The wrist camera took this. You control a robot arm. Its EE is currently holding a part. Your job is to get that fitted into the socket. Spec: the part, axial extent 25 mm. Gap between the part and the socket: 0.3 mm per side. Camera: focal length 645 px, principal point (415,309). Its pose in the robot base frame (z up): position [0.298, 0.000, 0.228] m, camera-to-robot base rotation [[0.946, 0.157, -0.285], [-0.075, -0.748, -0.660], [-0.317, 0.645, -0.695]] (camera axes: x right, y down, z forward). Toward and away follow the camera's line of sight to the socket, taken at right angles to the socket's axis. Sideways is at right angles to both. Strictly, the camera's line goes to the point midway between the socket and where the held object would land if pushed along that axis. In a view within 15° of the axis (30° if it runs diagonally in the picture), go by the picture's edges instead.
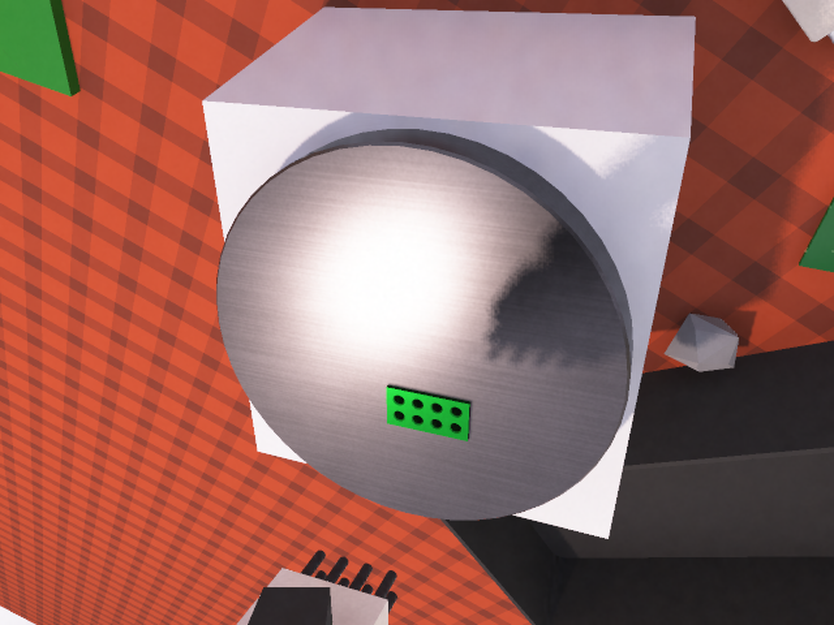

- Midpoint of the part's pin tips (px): (356,574)
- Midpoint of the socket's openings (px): (426,414)
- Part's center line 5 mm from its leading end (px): (344,592)
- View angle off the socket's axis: 41.7 degrees
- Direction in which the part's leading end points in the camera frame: [0.36, -0.32, 0.88]
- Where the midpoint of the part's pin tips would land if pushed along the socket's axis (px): (431,423)
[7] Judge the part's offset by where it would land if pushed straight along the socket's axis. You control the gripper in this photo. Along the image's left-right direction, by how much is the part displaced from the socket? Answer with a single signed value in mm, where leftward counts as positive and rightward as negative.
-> -2.2 mm
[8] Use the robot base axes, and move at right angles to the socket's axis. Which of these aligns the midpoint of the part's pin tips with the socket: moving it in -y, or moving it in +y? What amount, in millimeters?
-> 2.7 mm +y
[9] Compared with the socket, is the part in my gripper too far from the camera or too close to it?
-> It's too far from the camera.
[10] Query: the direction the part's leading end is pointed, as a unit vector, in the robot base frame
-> [0.04, -0.37, -0.93]
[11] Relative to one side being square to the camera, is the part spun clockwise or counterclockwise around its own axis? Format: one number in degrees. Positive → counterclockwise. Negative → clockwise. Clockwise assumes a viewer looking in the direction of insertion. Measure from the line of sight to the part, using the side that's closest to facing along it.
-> 27.2
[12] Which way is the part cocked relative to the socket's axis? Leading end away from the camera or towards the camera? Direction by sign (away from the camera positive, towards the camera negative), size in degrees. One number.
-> 7.2
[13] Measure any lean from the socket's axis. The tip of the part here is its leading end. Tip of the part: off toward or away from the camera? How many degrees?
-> Away, 7.2°
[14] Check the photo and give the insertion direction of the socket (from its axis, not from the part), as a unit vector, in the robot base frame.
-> [0.00, -0.22, -0.97]
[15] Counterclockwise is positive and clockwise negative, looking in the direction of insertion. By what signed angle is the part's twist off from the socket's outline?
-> +3.0°
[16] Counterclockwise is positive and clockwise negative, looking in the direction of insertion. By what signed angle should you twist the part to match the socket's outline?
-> -3.0°
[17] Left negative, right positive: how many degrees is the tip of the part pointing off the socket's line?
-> 5.3°
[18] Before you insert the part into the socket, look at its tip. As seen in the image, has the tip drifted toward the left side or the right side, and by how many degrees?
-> The right side, 5.3 degrees
